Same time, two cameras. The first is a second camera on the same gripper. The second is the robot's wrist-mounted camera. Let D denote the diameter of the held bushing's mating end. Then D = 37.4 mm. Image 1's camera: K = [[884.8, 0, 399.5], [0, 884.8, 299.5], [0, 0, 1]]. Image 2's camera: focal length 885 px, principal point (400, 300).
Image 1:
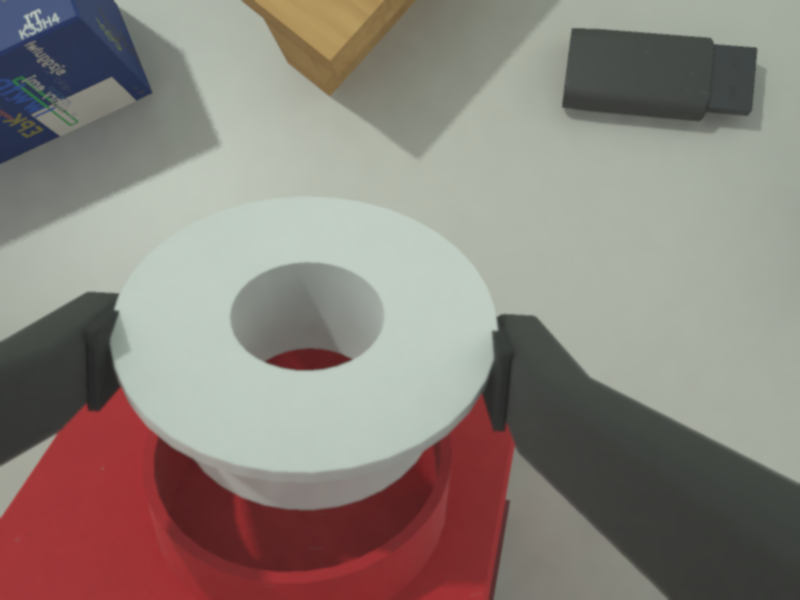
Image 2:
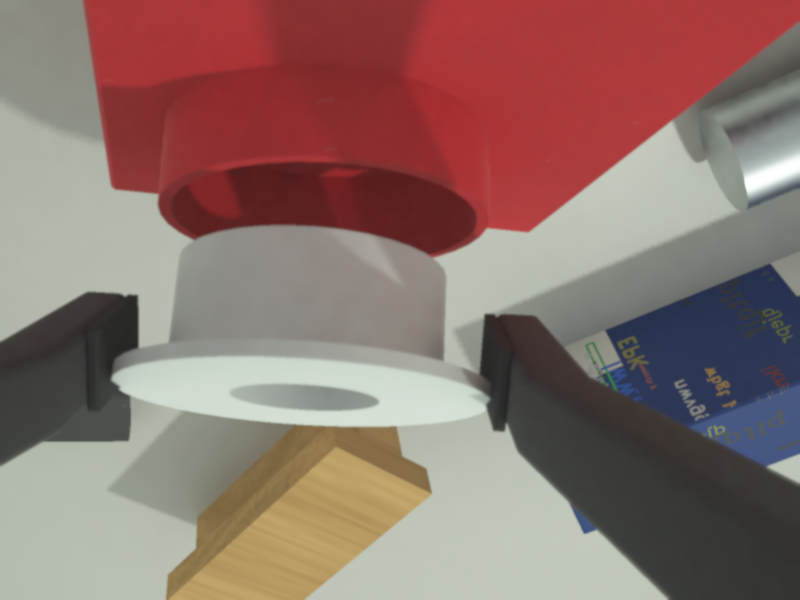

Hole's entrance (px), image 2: (325, 221)
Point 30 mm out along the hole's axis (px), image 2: (317, 437)
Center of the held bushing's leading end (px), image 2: (314, 273)

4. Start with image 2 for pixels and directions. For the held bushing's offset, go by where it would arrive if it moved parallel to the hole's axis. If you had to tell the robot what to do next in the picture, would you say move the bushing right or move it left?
I'd say move it right.

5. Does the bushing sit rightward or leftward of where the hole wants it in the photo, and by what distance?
Leftward, 1.3 mm
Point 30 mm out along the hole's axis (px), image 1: (288, 294)
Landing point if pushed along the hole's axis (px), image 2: (316, 228)

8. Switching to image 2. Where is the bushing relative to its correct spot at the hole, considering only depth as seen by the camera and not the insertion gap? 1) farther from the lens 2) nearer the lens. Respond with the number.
1

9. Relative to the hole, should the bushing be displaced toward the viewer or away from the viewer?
Toward the viewer
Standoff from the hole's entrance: 6.8 mm
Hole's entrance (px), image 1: (299, 444)
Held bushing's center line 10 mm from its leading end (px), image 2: (309, 342)
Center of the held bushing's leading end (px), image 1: (309, 399)

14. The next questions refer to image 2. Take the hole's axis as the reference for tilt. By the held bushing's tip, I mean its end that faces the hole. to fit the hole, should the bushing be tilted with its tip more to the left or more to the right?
left

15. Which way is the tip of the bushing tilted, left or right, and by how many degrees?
Right, 1.7 degrees

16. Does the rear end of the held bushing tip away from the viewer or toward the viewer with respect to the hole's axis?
Toward

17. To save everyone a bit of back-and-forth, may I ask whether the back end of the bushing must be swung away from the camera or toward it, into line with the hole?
Away
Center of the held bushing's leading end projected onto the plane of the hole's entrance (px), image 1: (311, 429)

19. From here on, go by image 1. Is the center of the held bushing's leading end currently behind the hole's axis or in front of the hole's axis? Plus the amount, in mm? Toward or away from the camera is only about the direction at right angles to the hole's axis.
Behind, 2.9 mm

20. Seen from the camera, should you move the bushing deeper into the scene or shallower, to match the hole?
Shallower
